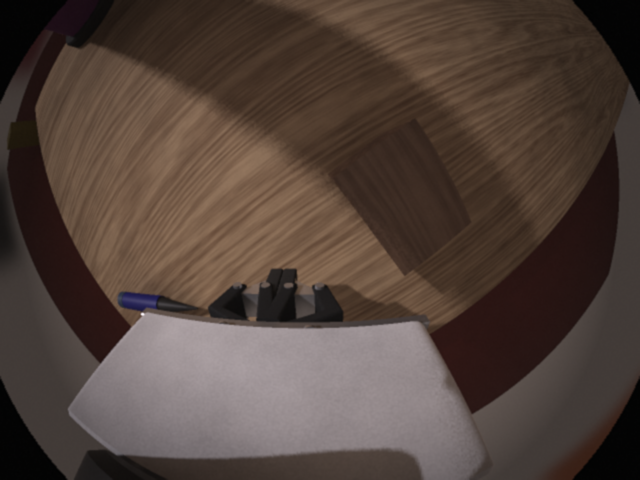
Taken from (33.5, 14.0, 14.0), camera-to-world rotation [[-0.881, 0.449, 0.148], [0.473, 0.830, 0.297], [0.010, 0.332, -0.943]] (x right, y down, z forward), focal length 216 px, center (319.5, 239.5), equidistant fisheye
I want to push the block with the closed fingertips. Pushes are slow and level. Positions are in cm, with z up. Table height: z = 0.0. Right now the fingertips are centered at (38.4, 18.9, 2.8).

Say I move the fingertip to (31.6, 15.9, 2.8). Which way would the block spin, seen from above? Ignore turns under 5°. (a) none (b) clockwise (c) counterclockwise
b

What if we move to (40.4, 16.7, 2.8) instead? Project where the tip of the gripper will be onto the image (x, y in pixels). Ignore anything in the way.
(238, 265)
